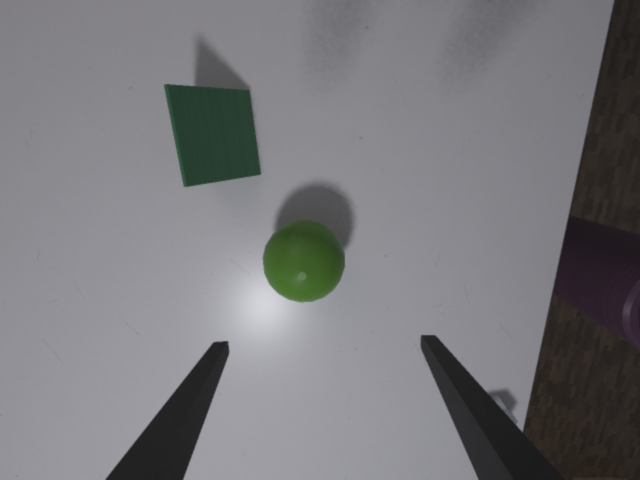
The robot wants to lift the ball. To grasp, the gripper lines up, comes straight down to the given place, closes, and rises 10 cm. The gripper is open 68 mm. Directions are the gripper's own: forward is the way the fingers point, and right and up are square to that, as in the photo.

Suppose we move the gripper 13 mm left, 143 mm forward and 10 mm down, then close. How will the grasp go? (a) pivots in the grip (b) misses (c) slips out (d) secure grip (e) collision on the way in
d

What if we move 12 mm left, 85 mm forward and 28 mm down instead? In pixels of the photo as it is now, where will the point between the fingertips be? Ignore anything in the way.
[303, 307]

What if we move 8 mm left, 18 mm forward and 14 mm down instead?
[304, 348]

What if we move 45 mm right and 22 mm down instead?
[446, 391]

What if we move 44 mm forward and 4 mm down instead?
[323, 300]
